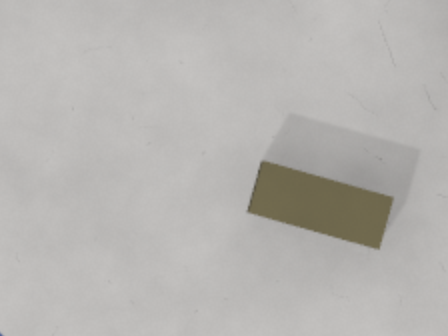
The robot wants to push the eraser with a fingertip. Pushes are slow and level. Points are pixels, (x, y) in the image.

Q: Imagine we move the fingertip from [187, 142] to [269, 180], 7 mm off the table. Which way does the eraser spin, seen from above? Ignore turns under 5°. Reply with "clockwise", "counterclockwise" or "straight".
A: straight
